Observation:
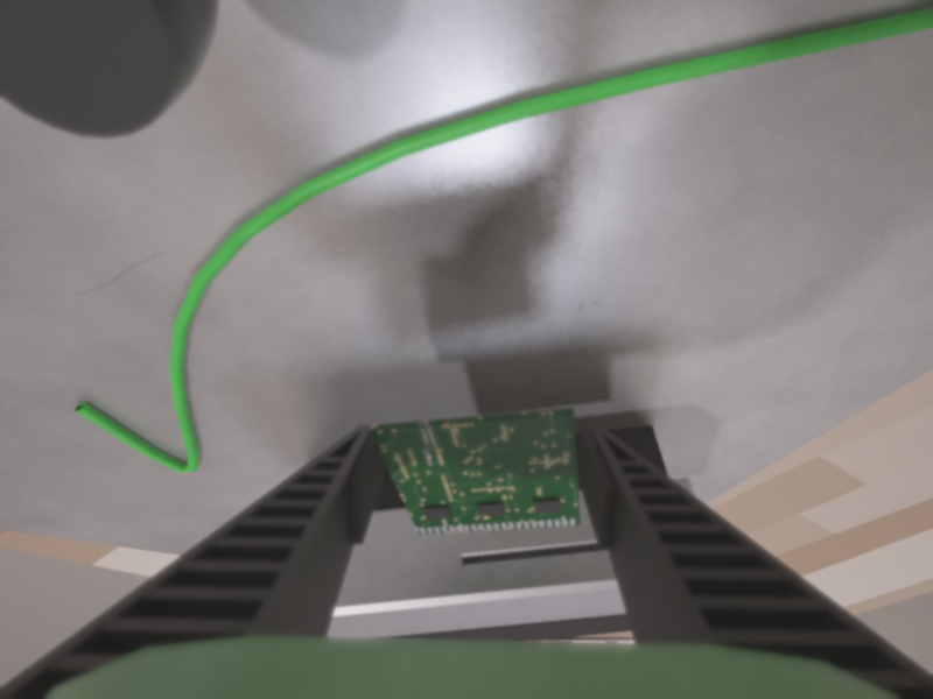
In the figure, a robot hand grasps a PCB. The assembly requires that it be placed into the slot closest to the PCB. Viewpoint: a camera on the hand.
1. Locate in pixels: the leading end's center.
(498, 527)
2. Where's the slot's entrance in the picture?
(540, 551)
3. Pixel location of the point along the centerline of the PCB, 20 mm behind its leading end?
(488, 489)
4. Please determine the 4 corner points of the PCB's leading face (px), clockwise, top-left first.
(420, 529), (578, 520), (579, 525), (420, 535)
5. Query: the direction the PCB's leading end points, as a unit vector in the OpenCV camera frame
[0.16, 0.68, 0.71]
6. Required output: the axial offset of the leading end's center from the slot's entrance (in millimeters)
12.4
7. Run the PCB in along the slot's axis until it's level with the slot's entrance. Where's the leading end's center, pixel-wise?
(501, 546)
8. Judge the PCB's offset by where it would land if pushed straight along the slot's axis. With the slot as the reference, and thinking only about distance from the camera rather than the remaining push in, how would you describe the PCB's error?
Further from the camera than the target
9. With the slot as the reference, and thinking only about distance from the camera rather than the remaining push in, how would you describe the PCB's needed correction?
Closer to the camera
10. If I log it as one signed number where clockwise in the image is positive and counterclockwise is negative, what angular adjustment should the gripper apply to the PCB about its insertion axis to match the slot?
-4°
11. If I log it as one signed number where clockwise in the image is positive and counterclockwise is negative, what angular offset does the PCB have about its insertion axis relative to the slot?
4°
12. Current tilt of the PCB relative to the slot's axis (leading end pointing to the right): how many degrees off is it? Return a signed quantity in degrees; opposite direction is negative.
3
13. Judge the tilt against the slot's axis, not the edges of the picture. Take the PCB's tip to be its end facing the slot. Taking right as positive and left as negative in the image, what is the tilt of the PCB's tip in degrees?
3°
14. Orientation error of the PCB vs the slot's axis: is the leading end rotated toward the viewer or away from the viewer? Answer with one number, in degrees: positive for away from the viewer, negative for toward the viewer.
-2
